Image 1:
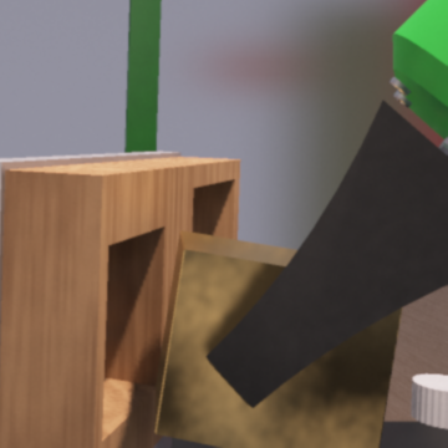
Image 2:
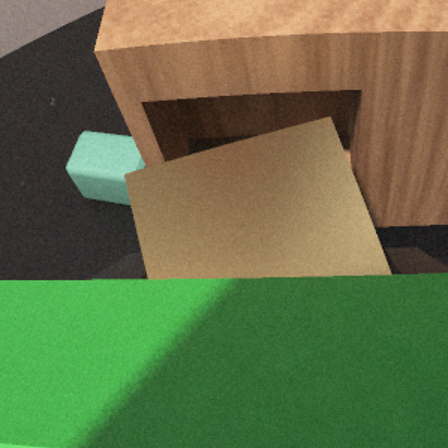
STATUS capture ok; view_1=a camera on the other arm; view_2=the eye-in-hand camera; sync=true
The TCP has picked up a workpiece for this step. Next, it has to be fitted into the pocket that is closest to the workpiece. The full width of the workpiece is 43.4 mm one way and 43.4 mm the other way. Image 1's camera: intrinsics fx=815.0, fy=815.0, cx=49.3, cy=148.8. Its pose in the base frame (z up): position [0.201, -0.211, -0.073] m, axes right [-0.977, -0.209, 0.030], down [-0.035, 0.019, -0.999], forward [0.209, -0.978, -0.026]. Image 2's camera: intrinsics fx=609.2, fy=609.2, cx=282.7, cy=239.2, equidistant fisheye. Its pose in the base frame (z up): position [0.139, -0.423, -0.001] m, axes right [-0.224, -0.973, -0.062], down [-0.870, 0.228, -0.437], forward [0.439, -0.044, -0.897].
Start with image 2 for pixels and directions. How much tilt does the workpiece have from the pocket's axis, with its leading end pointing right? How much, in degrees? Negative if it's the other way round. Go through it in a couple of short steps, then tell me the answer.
Leading end at (235, 187)
20 mm back along its center line: (260, 266)
If it were straight, that would be at (233, 266)
The difference has a component of 26.5 px right
At about 4.56 px/mm, that's 26.5 / 4.56 = 5.8 mm
Its rear end leans asin(5.8 / 20) = 17° that way, so its leading end points left
Final answer: -17

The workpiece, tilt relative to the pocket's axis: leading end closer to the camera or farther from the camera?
Closer

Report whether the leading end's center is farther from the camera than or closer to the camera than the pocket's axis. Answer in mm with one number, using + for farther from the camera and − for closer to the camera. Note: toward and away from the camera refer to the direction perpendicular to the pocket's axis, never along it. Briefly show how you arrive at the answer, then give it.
Image 2: leading end at (235, 187), pocket at (260, 156)
Image 1: leading end at (168, 321), pocket at (136, 323)
Let g be the gap along the axis, d the offset away from image 2's camera, and s the offset to the right in image 2
s ≈ -5.6 mm
In image 2 it looks 7.3 mm out along the axis: 0.83 g + 0.56 d + 0.01 s = 7.3
In image 1 it looks -1.4 mm across the axis (down is positive): 0.99 d - 0.12 s = -1.4
Solving: g = 10.3 mm, d = -2.1 mm
Final answer: -2.1

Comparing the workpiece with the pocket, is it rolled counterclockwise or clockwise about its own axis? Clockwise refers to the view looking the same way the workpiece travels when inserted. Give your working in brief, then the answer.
Across its leading end, its midline runs from (146, 213) to (324, 162)
Matched to the pocket, that would run from (147, 215) to (324, 161)
So it's rolled about 2° clockwise
Final answer: Clockwise

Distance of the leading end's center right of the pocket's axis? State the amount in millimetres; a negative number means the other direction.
-5.6
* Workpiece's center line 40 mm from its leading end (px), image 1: (328, 351)
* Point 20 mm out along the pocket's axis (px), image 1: (210, 333)
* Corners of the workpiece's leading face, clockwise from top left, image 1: (180, 230), (183, 249), (154, 433), (156, 380)
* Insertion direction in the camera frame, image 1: [-0.91, -0.04, 0.41]
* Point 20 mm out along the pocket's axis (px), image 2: (259, 229)
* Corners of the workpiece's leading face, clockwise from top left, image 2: (123, 173), (329, 115), (319, 199), (164, 244)
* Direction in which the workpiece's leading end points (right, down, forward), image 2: [-0.30, -0.90, 0.32]
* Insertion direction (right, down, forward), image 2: [-0.01, -0.90, 0.44]
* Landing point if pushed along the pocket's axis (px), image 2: (237, 151)
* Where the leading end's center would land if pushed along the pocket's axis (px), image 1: (130, 316)

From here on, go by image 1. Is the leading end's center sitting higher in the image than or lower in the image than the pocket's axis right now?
Higher

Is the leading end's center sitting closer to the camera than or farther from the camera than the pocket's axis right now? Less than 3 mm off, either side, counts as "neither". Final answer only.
Closer

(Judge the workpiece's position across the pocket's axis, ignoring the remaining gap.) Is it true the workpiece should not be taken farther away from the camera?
No

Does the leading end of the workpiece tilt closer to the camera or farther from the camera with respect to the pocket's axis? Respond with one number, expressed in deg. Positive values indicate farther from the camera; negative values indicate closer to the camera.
-17
